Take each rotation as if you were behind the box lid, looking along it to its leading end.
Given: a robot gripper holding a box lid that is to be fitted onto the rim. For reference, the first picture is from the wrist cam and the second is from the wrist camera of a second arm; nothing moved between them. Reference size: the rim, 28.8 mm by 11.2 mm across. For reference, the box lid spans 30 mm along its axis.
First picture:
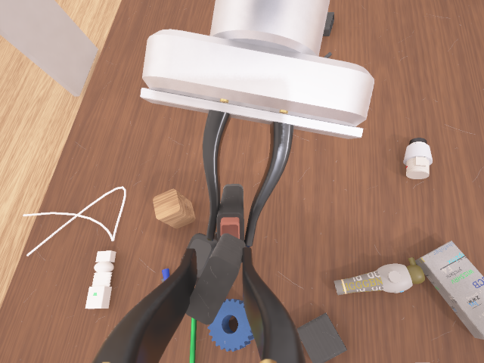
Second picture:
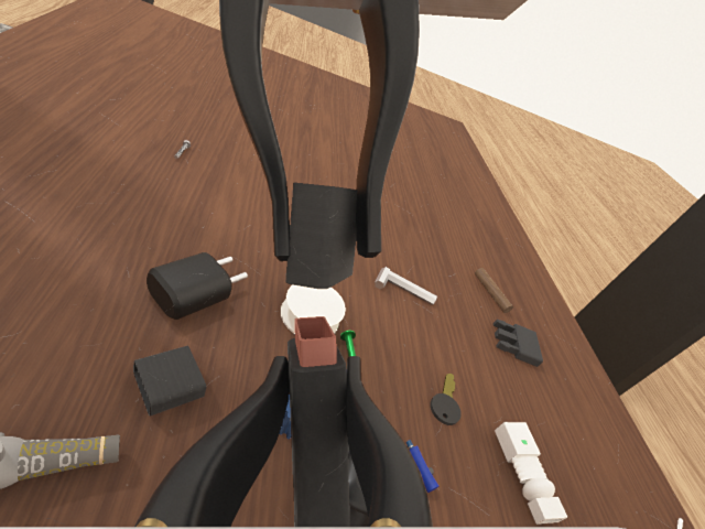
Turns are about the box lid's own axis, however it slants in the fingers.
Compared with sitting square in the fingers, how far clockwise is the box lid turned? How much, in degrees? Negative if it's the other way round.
27

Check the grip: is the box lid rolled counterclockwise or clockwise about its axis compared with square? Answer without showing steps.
Clockwise
